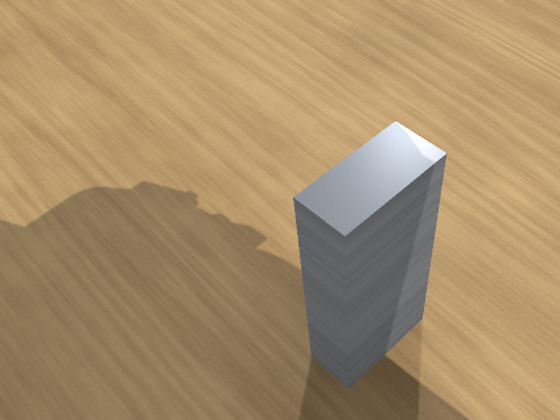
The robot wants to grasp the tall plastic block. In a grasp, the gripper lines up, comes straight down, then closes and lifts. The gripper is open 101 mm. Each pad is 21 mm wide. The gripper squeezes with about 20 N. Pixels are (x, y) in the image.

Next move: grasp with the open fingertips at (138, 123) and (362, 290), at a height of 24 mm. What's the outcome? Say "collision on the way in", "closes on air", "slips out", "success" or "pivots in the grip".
collision on the way in
